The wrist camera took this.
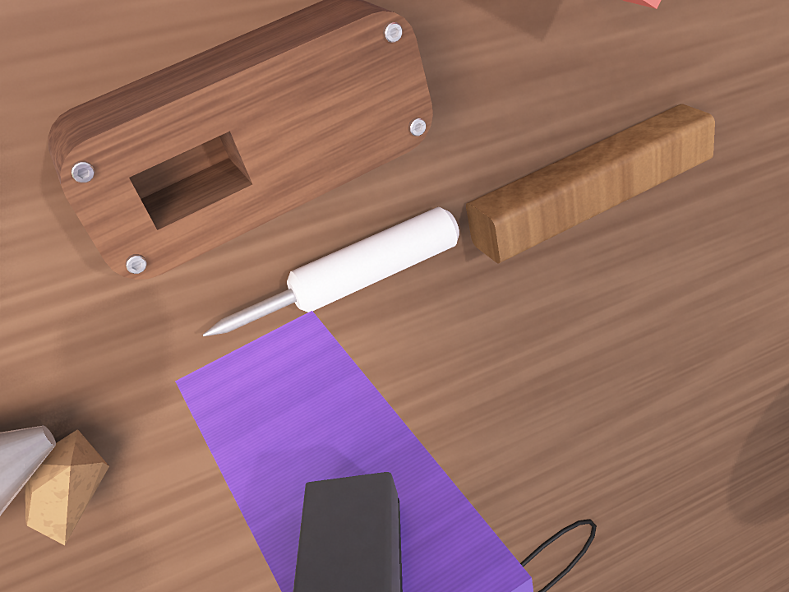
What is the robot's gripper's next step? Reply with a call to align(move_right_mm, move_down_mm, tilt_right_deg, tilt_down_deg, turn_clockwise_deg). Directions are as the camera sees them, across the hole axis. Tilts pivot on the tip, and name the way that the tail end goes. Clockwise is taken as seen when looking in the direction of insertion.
align(6.7, -8.7, -3, -3, -2)
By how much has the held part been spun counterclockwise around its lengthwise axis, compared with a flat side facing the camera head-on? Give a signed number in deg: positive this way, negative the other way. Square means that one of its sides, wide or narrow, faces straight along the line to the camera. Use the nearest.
-7
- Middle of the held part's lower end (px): (258, 374)
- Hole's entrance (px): (193, 181)
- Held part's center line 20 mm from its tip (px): (310, 455)
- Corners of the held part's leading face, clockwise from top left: (175, 381), (312, 310), (332, 369), (205, 437)
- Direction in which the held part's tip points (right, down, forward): [-0.49, -0.50, 0.71]
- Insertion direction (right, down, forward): [-0.45, -0.46, 0.76]
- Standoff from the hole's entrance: 62.7 mm
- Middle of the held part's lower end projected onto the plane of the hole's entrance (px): (168, 223)
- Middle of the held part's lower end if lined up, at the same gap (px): (294, 318)
